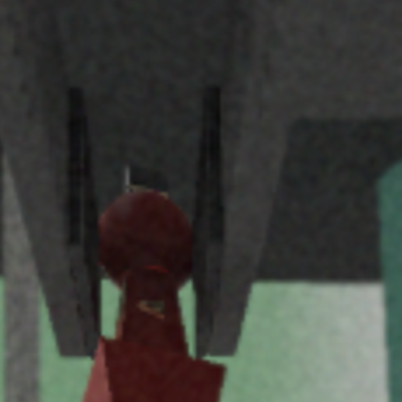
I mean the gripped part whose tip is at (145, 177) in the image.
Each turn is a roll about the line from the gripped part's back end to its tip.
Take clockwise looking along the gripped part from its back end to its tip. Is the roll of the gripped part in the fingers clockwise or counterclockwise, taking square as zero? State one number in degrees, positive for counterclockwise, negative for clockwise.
-16
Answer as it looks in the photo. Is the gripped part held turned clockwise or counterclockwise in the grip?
Clockwise
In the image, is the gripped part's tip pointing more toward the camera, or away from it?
Away
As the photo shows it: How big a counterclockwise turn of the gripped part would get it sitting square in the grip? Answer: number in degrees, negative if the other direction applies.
+16
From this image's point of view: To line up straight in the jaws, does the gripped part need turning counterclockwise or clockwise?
Counterclockwise
